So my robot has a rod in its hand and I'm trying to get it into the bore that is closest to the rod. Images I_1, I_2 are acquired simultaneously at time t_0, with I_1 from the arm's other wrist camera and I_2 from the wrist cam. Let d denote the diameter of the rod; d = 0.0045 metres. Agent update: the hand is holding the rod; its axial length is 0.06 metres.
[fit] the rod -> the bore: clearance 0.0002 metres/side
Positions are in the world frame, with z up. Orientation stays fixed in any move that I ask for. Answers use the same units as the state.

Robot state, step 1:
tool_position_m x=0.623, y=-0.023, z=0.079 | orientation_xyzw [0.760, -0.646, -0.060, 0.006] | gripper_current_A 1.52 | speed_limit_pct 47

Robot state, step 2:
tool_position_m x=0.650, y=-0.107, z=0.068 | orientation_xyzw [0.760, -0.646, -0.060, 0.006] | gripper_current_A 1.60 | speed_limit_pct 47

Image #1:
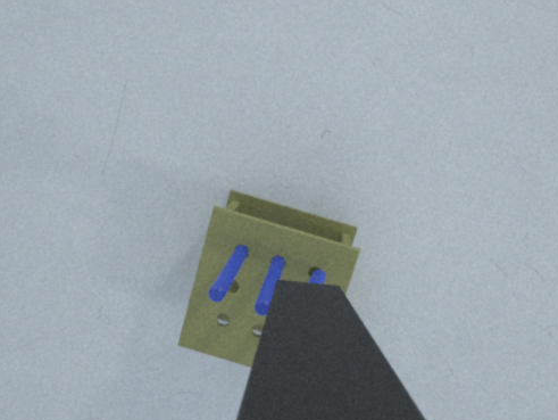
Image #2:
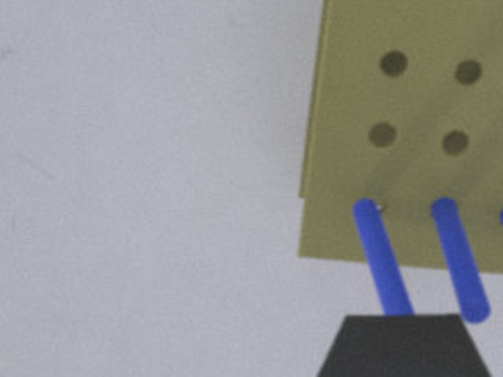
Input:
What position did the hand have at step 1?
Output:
x=0.623, y=-0.023, z=0.079

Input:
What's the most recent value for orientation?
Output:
[0.760, -0.646, -0.060, 0.006]

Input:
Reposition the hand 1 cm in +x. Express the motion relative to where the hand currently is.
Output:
x=0.010, y=0.000, z=0.000
